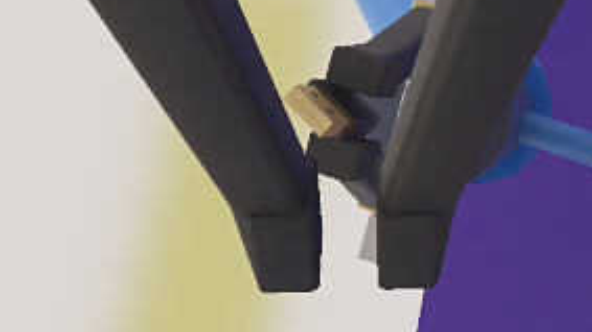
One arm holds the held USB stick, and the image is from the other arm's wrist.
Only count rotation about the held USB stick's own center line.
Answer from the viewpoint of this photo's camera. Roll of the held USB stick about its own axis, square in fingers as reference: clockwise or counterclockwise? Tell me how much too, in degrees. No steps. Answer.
28 degrees clockwise
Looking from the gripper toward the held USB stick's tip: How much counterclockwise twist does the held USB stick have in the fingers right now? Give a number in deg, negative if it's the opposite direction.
28
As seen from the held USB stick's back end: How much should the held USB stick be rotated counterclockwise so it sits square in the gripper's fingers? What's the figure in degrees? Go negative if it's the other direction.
-28
